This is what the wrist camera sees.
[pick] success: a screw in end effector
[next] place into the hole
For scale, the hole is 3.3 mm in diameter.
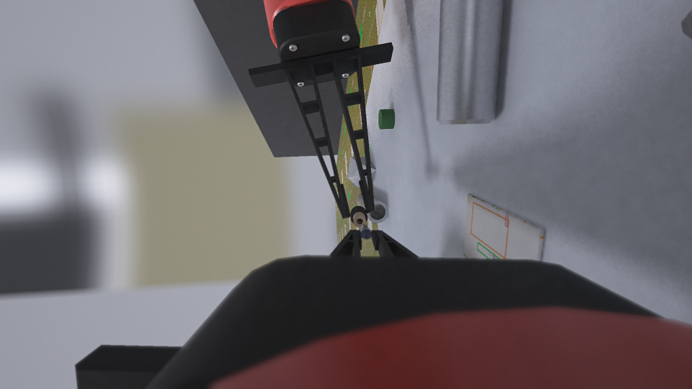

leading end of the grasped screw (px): (364, 226)
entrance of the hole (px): (359, 221)
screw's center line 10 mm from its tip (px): (365, 231)
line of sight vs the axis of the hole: 12°
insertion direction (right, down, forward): [0.01, -0.14, 0.99]
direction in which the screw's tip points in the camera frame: [0.01, -0.13, 0.99]
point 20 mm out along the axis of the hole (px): (361, 230)
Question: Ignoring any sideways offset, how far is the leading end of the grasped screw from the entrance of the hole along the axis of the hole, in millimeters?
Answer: Unclear when looking along the axis: probably 1 to 20 mm. A side view would help.
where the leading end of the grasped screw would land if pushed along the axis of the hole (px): (363, 224)
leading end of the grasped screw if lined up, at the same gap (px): (360, 223)
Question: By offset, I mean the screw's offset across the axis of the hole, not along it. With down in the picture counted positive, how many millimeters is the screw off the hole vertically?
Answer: 1.5 mm
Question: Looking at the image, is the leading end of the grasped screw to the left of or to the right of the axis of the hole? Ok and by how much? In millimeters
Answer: 2.3 mm right
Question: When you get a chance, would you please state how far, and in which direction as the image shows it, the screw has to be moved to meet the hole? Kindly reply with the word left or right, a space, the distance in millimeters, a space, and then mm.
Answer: left 2.3 mm
